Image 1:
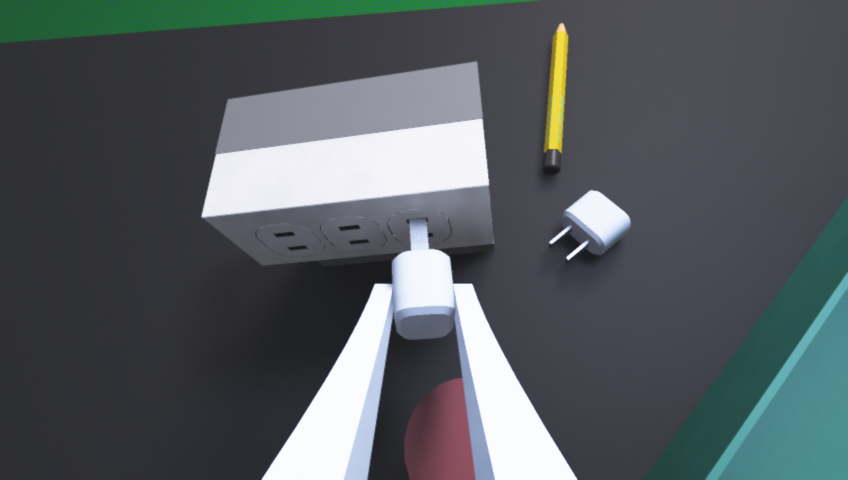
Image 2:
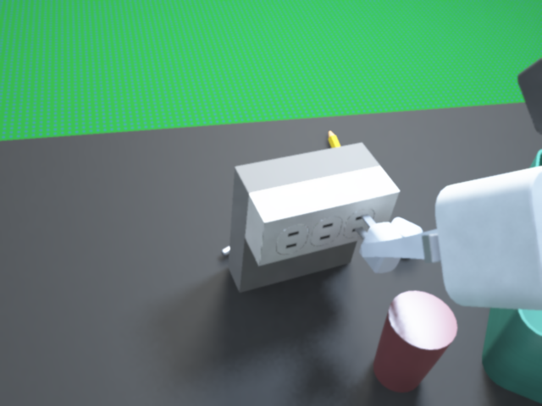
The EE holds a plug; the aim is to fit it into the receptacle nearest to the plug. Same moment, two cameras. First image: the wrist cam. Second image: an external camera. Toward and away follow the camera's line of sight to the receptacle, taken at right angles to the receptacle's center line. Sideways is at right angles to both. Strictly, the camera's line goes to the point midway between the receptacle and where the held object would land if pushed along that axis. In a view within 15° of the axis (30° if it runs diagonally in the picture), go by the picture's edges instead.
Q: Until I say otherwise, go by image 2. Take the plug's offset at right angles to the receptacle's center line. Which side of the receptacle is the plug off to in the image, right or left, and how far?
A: Right, 2.2 mm
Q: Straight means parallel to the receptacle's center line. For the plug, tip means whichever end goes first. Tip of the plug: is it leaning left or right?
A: Left.
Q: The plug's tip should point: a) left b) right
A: b
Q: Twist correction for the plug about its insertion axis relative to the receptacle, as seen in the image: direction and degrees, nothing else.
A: counterclockwise 9.9°
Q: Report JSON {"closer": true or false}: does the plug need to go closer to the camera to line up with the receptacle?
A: {"closer": false}
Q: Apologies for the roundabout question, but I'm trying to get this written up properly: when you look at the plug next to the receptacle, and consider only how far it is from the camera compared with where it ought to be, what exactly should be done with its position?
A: Move it farther from the camera
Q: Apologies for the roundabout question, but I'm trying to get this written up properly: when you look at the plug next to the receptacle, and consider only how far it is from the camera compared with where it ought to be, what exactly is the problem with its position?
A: It's too close to the camera
